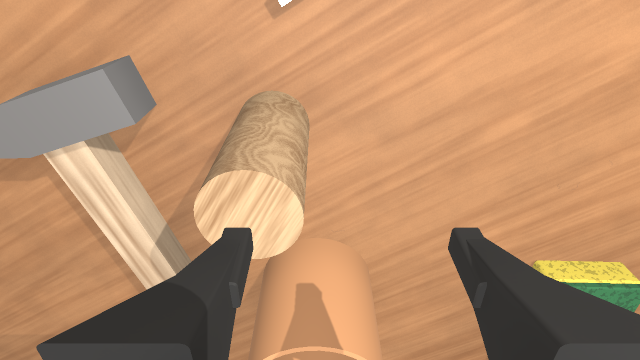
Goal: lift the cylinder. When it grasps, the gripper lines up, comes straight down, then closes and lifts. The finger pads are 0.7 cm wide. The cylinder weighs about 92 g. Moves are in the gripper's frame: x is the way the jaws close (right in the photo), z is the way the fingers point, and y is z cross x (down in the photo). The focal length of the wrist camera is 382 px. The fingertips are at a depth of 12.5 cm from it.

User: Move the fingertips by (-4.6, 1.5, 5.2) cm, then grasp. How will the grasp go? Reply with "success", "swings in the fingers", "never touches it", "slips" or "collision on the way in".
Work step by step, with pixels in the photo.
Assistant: Open fingertips: (172, 191) and (310, 191)
Their height above the table: 7.6 cm
Way in: clear.
The fingers overlap it by 2.3 cm from their tips.
Width at the pads: 4.6 cm
Once gripped, the pads press on it head-on.
Weight: about 92 g
Center of mass: (264, 161), 0.2 cm horizontally from the middle of where it's gripped
The pads can hold that.
Answer: success
